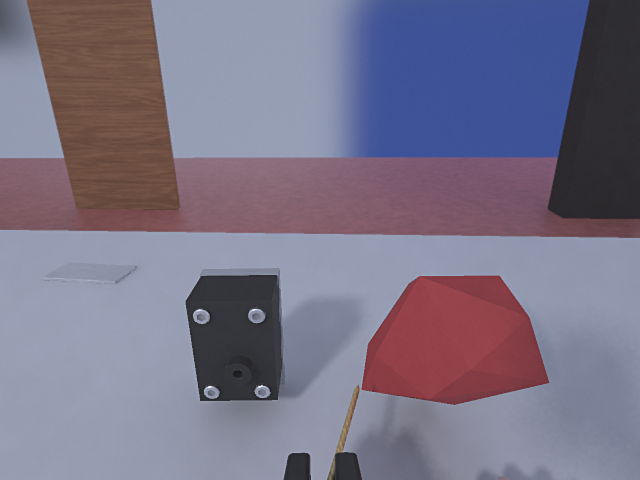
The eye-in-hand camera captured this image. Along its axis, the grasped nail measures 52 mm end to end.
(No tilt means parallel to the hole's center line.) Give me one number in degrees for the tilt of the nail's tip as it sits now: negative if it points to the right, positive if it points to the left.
-16.6°
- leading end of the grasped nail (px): (358, 384)
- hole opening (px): (237, 374)
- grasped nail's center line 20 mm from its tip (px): (346, 426)
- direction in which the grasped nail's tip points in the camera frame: [0.28, -0.34, 0.90]
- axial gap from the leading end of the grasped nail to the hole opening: 4.4 mm
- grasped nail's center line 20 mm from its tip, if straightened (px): (364, 429)
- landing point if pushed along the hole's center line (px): (357, 376)
